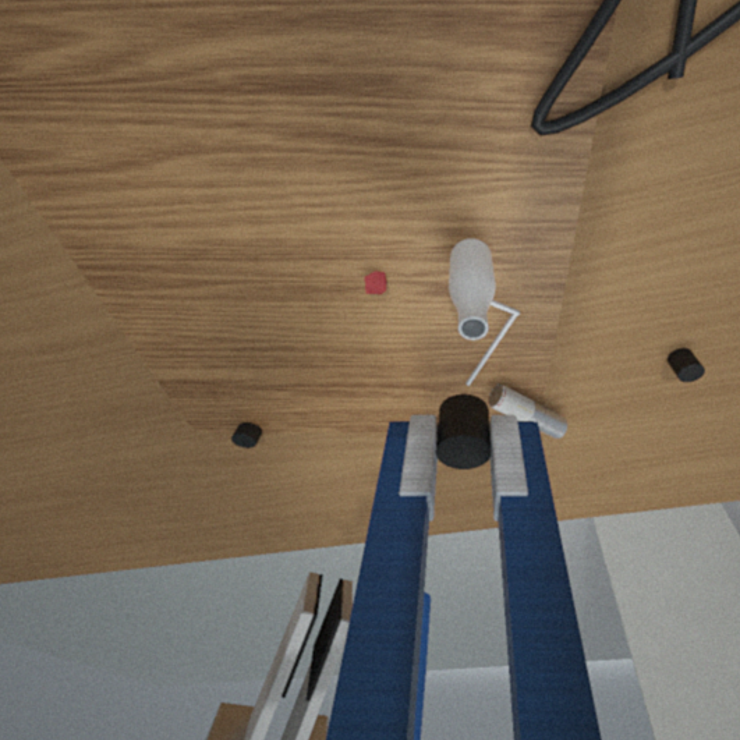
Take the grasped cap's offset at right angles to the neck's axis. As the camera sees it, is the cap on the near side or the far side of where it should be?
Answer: the far side
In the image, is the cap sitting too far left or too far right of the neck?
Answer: Left
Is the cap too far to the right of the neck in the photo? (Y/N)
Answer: N
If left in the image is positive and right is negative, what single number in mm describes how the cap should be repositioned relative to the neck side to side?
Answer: -4.2 mm
